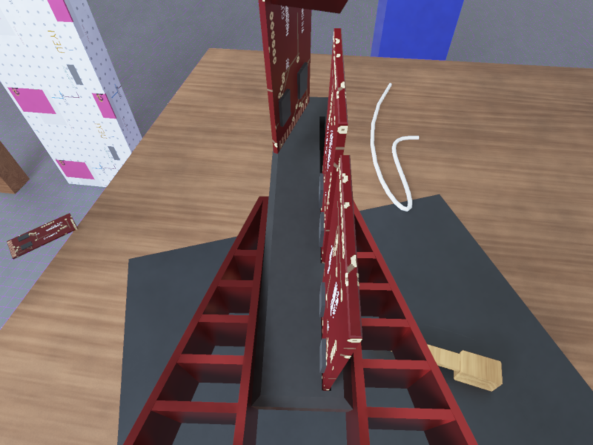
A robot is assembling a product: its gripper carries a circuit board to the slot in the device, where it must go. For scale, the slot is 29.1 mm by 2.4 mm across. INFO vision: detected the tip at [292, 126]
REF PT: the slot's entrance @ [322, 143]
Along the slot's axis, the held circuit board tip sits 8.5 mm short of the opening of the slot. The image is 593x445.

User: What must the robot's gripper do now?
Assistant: Roll the circuit board 22 degrees counterclockwise, as seen from its rear end. Shift the circuit board 11 mm right. Then push it straight in.
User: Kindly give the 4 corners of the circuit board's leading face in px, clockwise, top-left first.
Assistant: [305, 101], [309, 102], [277, 154], [273, 153]
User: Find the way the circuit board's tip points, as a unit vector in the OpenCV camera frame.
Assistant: [0.01, 0.52, 0.86]
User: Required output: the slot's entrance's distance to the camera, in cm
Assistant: 13.6 cm
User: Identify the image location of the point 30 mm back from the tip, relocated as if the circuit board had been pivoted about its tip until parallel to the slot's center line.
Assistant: [290, 47]
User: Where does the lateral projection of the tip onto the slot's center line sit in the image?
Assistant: [324, 126]
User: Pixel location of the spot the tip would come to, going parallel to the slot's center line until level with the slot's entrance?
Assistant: [292, 143]
